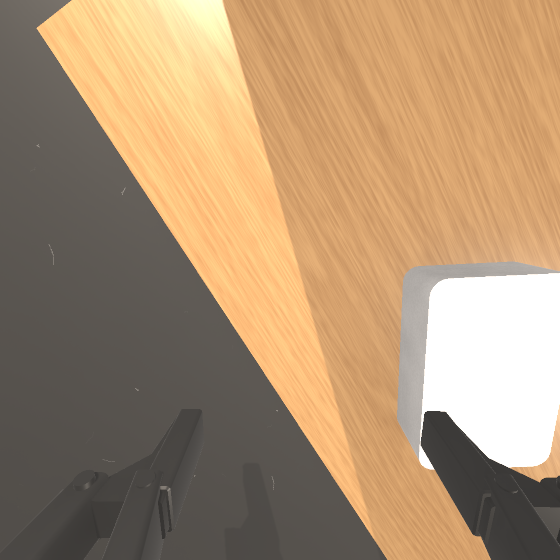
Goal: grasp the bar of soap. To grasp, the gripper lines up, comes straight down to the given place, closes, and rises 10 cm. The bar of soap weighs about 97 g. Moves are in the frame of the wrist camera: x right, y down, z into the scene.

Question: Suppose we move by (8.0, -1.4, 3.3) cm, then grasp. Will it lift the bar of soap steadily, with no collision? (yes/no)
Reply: yes
